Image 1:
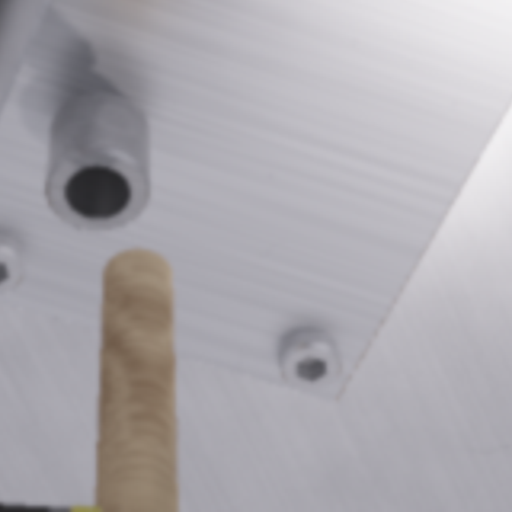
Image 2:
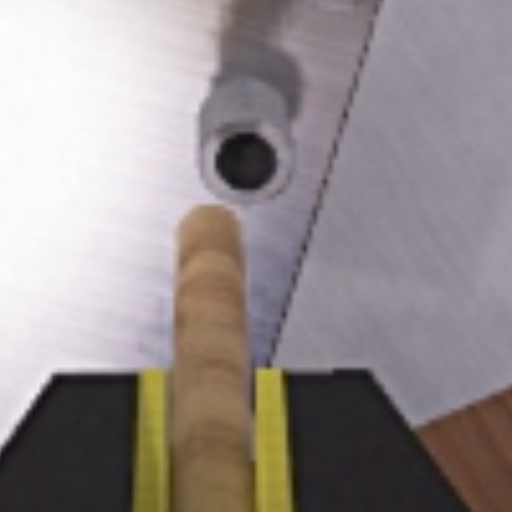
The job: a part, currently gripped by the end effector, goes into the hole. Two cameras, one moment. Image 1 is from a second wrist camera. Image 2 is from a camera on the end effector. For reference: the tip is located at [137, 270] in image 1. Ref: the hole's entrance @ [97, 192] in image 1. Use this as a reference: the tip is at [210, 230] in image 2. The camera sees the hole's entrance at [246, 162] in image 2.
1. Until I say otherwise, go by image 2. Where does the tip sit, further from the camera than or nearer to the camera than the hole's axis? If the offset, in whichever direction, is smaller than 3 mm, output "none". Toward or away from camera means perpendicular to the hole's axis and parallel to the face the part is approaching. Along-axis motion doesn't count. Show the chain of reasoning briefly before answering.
Image 2: tip at [210, 230], hole at [246, 162]
Image 1: tip at [137, 270], hole at [97, 192]
Let g be the gap along the axis, d the offset away from image 2's camera, and s the offset to the right in image 2
s ≈ -3.6 mm
In image 2 it looks 5.6 mm out along the axis: 0.46 g + 0.89 d + 0.02 s = 5.6
In image 1 it looks 6.1 mm out along the axis: 0.64 g - 0.77 d - 0.01 s = 6.1
Solving: g = 10.6 mm, d = 0.9 mm
Answer: none
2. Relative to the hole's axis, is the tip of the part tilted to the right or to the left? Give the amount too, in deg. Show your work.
Tip at [210, 230]
30 mm back along its center line: [212, 462]
If it were straight, that would be at [212, 462]
The difference has a component of 0.0 px to the right
At about 14.56 px/mm, that's 0.0 / 14.56 = 0.0 mm
Its rear end leans asin(0.0 / 30) = 0° that way
Answer: 0°
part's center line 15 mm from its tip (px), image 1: [137, 415]
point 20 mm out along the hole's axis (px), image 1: [90, 364]
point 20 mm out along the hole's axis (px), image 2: [253, 279]
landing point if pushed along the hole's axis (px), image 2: [209, 172]
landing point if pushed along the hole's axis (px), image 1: [138, 186]
